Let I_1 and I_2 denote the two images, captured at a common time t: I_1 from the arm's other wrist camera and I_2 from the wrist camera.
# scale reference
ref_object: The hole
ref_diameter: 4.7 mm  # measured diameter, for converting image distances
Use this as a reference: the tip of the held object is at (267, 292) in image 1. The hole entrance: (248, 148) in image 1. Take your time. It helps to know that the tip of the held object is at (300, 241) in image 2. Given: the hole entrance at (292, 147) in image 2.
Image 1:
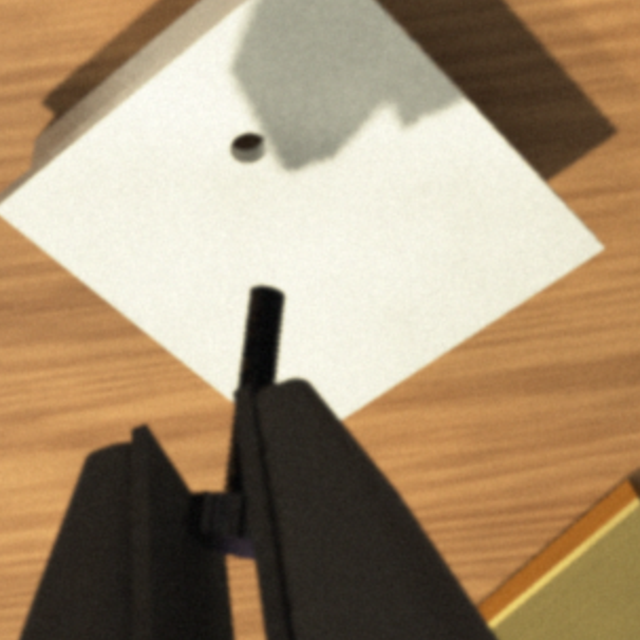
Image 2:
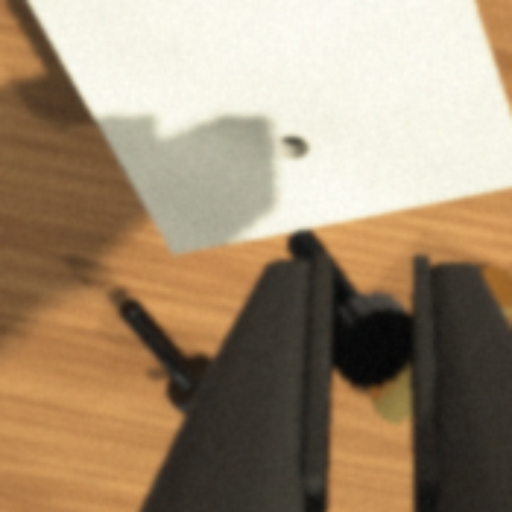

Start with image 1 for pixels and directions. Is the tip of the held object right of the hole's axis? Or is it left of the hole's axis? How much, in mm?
Left, 1.3 mm
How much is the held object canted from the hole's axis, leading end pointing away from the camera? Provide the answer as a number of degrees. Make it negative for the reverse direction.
-23
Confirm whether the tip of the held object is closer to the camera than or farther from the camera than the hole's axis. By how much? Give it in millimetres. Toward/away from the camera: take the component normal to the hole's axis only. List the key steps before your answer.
Image 1: leading end at (267, 292), hole at (248, 148)
Image 2: leading end at (300, 241), hole at (292, 147)
Let g be the gap along the axis, d the offset away from image 1's camera, and s the offset to the right in image 1
s ≈ -1.3 mm
In image 1 it looks 14.8 mm out along the axis: 0.57 g + 0.82 d + 0.01 s = 14.8
In image 2 it looks 11.0 mm out along the axis: 0.7 g - 0.71 d - 0.1 s = 11.0
Solving: g = 19.9 mm, d = 4.3 mm
=> Farther, 4.3 mm
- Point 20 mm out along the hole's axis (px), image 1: (273, 259)
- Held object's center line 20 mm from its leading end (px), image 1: (242, 505)
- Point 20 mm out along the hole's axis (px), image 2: (283, 264)
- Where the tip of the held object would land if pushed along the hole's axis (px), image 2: (308, 127)
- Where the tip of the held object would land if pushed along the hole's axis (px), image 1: (244, 177)
